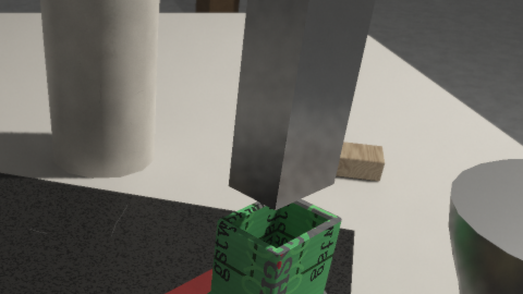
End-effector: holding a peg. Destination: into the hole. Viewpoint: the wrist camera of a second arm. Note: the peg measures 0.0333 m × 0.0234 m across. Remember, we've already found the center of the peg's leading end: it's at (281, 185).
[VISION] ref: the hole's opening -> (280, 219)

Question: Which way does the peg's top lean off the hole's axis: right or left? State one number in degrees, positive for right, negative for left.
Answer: -0.4
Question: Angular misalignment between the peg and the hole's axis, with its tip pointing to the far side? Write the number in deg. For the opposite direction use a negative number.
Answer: -0.2
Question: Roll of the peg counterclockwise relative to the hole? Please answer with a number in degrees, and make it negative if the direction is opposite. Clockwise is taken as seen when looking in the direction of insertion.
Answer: -2.2
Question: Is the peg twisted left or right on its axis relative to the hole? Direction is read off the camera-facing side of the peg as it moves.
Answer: Left
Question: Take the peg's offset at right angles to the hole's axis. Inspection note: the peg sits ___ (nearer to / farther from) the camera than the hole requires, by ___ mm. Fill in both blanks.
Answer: Nearer to, 11 mm
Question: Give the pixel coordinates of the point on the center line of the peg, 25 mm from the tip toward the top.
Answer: (291, 120)
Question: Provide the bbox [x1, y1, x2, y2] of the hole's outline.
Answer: [230, 195, 329, 246]
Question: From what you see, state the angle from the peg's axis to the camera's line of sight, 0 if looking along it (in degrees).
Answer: 63.8
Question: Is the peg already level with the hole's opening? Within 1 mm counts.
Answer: No
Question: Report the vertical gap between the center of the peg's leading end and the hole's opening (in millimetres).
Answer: 21
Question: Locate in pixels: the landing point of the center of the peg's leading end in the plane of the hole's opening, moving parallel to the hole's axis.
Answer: (273, 232)
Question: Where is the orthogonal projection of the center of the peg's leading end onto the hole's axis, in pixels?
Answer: (288, 173)
